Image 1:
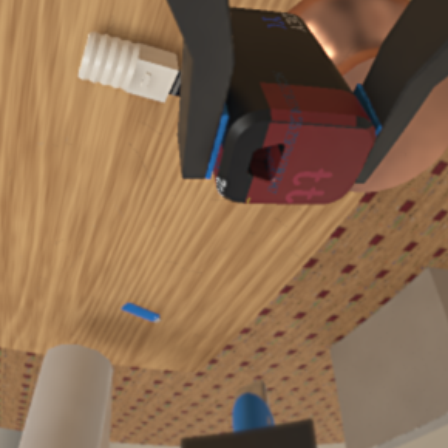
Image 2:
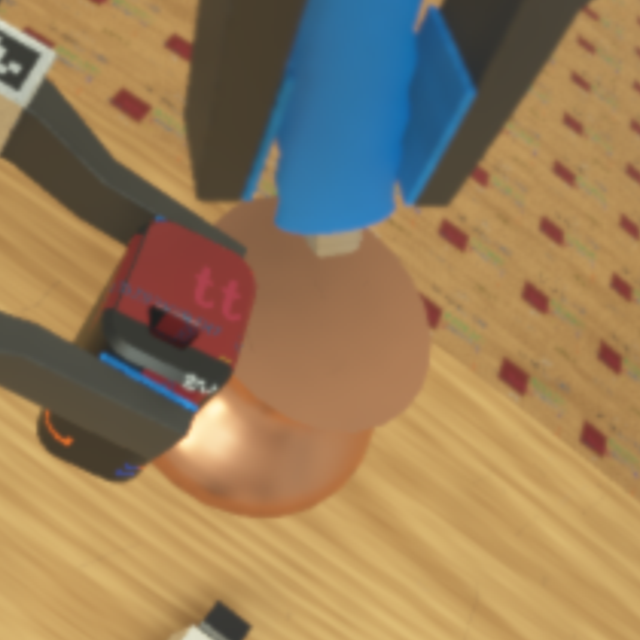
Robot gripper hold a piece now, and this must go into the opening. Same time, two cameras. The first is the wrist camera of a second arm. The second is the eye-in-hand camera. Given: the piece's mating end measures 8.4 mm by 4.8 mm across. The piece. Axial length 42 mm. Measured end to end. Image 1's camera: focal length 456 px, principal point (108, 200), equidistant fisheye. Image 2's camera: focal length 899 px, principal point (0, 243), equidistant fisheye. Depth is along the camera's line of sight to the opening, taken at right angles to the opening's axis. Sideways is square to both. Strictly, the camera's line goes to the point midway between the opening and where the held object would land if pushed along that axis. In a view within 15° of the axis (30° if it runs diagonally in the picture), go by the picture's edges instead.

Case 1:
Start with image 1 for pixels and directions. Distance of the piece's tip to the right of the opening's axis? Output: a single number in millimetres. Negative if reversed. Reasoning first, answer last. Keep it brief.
Tip at (251, 396), opening at (265, 163)
Gap along the axis ≈ 39.7 mm
Pushed straight in, it lands at (219, 194)
Its miss has a component of 52.4 px to the left
Scale that way ≈ 5.25 px/mm
Offset = 52.4 / 5.25 = 10.0 mm
So: -10.0

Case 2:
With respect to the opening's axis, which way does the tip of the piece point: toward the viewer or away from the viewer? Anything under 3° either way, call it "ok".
Away

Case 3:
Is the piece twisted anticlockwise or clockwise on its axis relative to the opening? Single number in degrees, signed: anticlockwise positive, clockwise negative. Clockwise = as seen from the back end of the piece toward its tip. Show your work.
Across its tip, its midline runs from (239, 399) to (264, 394)
Matched to the opening, that would run from (239, 395) to (264, 397)
So it's rolled about 22° anticlockwise
So: 22

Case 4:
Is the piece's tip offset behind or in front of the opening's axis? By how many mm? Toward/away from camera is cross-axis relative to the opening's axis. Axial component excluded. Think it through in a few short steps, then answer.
Image 1: tip at (251, 396), opening at (265, 163)
Image 2: tip at (332, 242), opening at (172, 327)
Let g be the gap along the axis, d the offset away from image 1's camera, and s the offset to the right in image 1
s ≈ -10.0 mm
In image 1 it looks 31.6 mm out along the axis: 0.72 g + 0.69 d + 0.06 s = 31.6
In image 2 it looks 10.0 mm across the axis (right is positive): 0.81 d - 0.59 s = 10.0
Solving: g = 39.9 mm, d = 5.1 mm
So: Behind, 5.1 mm
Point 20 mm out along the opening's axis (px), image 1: (291, 253)
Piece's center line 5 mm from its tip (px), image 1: (254, 422)
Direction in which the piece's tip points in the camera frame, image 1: [0.18, -0.39, 0.91]
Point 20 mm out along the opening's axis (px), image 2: (222, 259)
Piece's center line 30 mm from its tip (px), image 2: (345, 66)
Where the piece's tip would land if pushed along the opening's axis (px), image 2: (207, 386)
